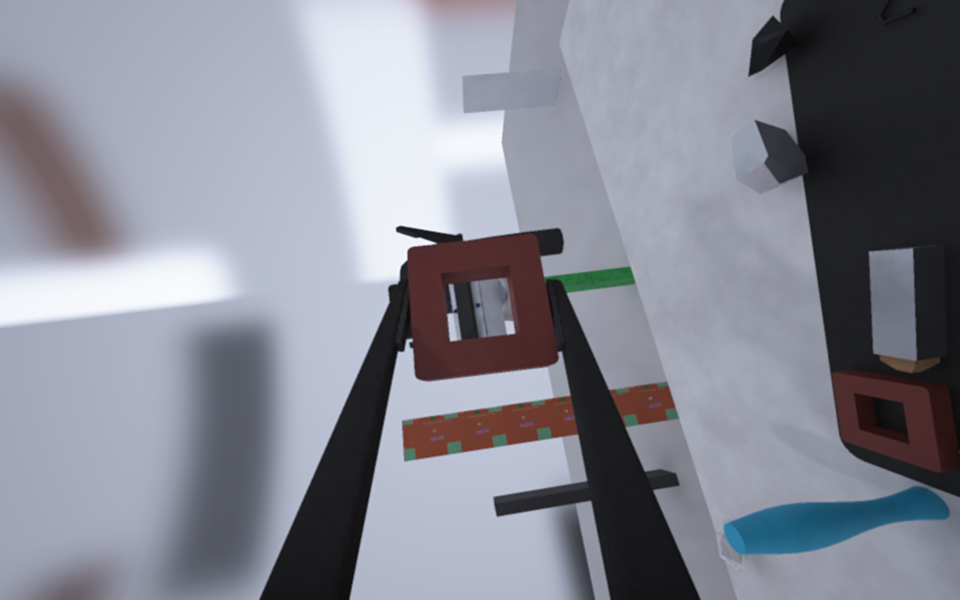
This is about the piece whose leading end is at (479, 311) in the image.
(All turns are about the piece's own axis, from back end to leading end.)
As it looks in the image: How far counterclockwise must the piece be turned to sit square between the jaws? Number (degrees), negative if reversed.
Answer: -7
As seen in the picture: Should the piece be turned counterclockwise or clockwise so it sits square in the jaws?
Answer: Clockwise
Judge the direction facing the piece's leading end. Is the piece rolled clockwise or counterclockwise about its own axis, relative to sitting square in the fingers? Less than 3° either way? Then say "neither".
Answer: Clockwise
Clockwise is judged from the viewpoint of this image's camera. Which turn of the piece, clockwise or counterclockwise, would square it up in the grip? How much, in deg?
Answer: 7° clockwise
